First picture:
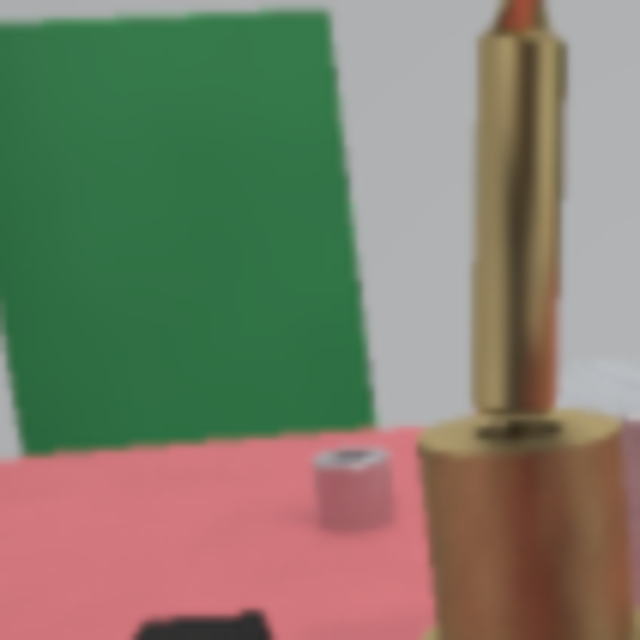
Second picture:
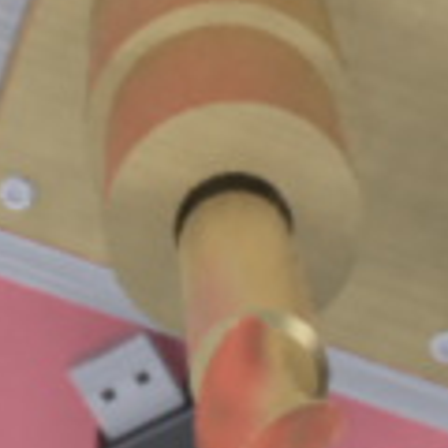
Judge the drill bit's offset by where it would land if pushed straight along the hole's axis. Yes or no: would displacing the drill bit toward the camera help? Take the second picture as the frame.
Yes
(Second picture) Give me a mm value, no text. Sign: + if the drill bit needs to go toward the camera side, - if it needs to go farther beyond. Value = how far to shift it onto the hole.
1
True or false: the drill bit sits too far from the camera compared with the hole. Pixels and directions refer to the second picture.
True
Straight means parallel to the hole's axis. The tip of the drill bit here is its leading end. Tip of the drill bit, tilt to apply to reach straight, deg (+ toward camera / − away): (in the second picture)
8°
